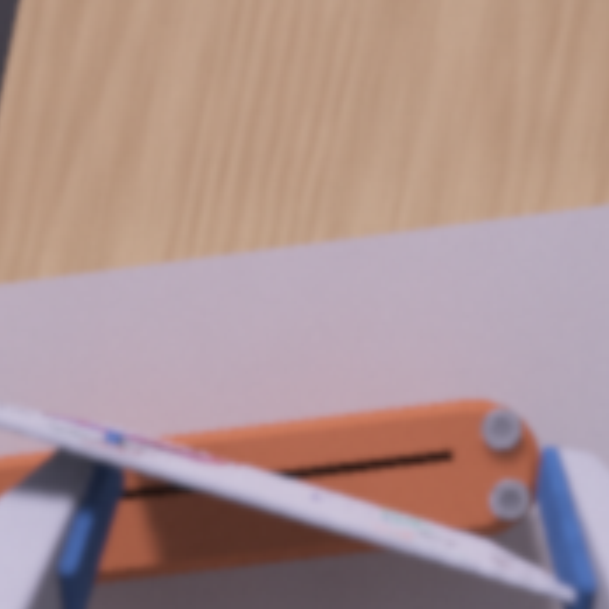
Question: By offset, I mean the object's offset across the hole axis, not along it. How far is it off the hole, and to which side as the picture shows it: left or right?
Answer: 5.6 mm to the right

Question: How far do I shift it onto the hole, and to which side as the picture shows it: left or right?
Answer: 5.6 mm to the left

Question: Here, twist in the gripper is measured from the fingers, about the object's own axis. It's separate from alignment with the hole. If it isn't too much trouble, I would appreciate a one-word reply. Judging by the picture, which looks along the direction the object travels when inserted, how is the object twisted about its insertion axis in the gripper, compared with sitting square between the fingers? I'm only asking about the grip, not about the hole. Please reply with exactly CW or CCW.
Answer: CW

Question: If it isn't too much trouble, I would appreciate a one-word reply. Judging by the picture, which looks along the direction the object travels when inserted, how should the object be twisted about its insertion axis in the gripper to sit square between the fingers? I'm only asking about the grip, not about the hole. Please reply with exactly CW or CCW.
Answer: CCW

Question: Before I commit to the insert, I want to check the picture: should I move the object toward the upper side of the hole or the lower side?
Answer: Move it toward the upper side in the picture.

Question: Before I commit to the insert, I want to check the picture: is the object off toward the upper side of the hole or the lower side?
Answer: It's off toward the lower side in the picture.

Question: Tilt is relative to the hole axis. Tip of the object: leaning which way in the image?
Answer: Left

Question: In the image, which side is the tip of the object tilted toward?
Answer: Left

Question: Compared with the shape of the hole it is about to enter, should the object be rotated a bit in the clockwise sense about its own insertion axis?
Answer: No

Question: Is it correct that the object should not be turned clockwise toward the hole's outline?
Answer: Yes

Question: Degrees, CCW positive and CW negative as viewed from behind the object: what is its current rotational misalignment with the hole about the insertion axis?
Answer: -23.8°

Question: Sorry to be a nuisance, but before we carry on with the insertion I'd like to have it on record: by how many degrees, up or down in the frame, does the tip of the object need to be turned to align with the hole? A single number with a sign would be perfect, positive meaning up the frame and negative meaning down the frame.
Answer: -2.4°

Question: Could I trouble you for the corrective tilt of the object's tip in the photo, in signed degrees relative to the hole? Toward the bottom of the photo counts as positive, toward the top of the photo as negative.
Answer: +2.4°

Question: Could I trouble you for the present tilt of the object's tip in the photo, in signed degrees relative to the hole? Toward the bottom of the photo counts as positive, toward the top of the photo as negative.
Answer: -2.4°
